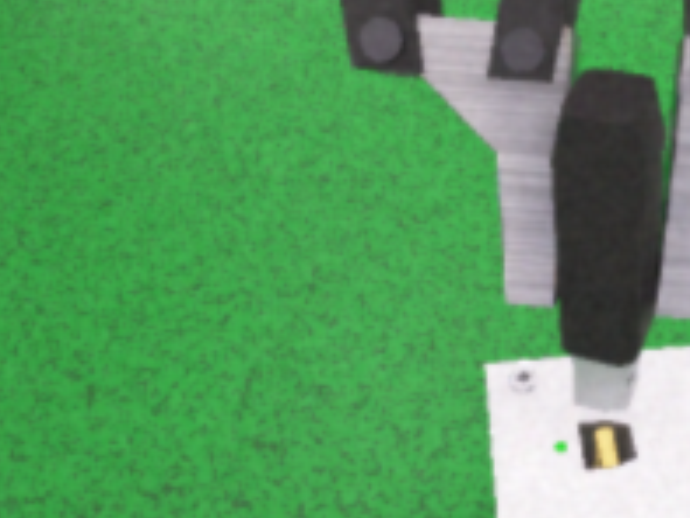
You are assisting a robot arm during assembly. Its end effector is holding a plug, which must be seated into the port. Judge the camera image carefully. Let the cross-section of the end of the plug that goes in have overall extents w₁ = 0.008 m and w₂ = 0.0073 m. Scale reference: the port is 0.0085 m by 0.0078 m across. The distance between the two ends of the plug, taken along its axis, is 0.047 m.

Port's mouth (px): [607, 443]
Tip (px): [607, 390]
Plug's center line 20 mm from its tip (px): [608, 285]
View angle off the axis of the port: 36°
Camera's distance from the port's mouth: 13.0 cm
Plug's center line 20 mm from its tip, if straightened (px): [615, 284]
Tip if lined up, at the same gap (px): [610, 401]
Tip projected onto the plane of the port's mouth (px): [604, 432]
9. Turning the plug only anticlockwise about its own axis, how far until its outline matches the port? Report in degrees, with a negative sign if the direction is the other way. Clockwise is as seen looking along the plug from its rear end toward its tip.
26
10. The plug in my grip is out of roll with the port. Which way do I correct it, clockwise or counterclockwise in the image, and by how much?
Counterclockwise, by 26°.
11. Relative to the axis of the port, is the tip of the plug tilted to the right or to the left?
Right
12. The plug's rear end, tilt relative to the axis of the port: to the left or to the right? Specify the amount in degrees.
2° left
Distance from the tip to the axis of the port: 2.0 mm
